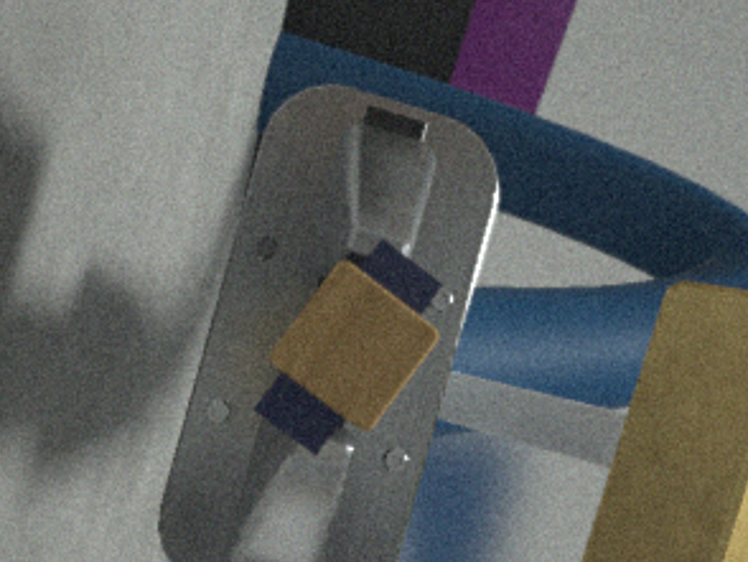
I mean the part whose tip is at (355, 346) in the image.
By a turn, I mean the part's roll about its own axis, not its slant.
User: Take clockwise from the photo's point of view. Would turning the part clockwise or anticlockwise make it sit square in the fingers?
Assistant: anticlockwise

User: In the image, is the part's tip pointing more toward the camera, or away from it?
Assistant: toward

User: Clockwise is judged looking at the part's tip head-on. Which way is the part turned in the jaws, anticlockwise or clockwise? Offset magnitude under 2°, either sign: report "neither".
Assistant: clockwise
